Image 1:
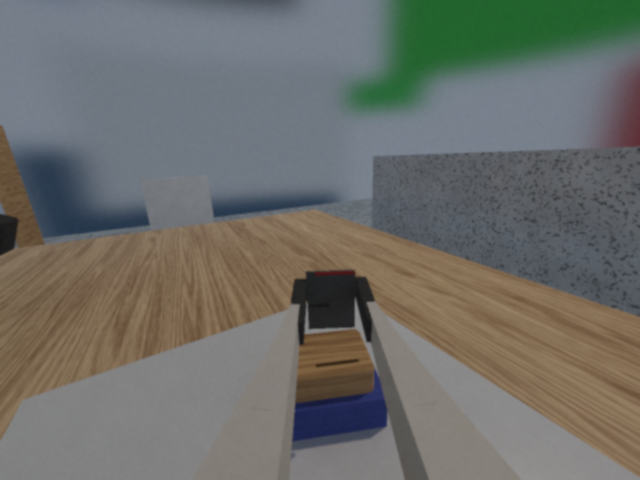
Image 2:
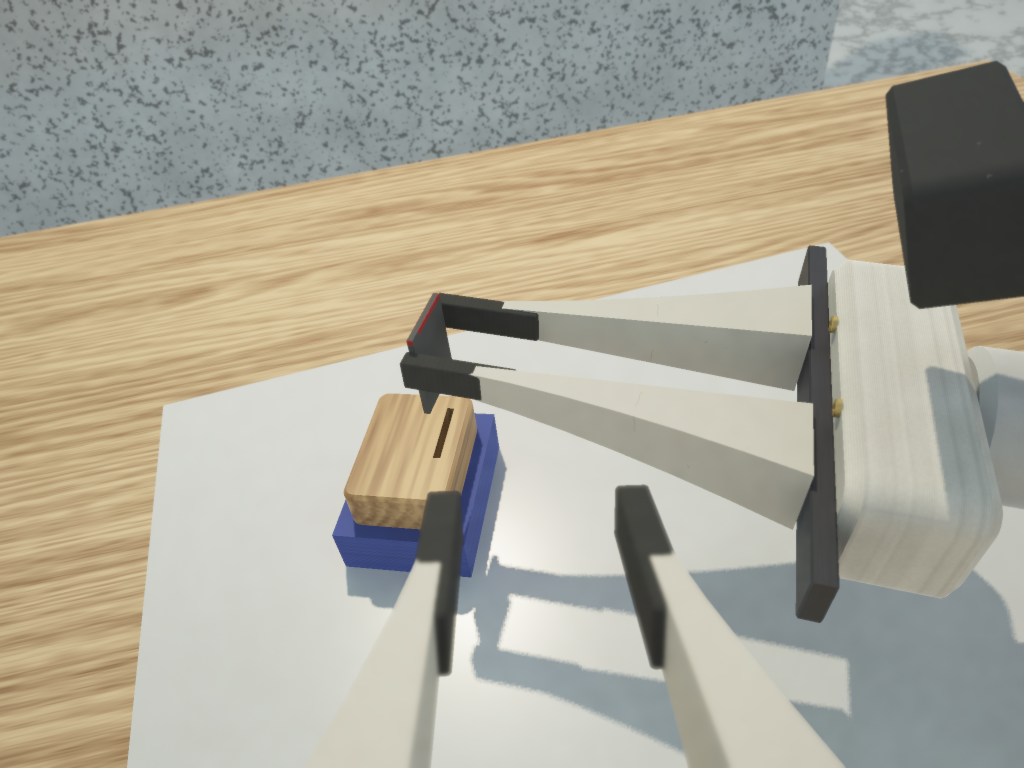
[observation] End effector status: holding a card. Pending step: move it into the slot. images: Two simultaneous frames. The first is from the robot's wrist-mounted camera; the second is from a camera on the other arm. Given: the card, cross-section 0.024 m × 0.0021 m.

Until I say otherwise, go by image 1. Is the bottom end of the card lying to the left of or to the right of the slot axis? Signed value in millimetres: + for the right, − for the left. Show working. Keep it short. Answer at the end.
Leading end at [331, 327], slot at [337, 363]
Gap along the axis ≈ 25.9 mm
Pushed straight in, it lands at [332, 367]
Its miss has a component of 4.9 px to the left
Scale that way ≈ 1.8 px/mm
Offset = 4.9 / 1.8 = 2.7 mm
So: -2.7
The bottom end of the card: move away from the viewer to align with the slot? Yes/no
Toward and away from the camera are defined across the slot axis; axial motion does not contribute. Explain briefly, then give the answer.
Image 1: leading end at [331, 327], slot at [337, 363]
Image 2: leading end at [439, 389], slot at [443, 432]
Let g be the gap along the axis, d the offset away from image 1's camera, and s the offset to the right in image 1
s ≈ -2.7 mm
In image 1 it looks 16.8 mm out along the axis: 0.74 g + 0.67 d + 0.01 s = 16.8
In image 2 it looks 1.7 mm across the axis (right is positive): -0.85 d + 0.52 s = 1.7
Solving: g = 26.0 mm, d = -3.7 mm
So: Yes
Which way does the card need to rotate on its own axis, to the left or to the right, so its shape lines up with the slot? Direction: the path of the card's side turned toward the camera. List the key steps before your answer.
Across its leading end, its midline runs from [308, 328] to [354, 326]
Matched to the slot, that would run from [308, 330] to [354, 325]
So it's rolled about 7° to the left
So: Right
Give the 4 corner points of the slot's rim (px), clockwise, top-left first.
[315, 363], [358, 358], [359, 362], [316, 367]
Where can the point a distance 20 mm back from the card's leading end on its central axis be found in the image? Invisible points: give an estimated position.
[330, 293]
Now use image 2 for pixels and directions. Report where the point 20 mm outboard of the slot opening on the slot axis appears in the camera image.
[435, 394]
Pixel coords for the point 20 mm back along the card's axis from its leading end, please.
[429, 344]
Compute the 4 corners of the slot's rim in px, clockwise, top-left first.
[447, 408], [454, 408], [440, 458], [432, 457]
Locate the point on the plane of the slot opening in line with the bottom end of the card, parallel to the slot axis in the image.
[450, 439]
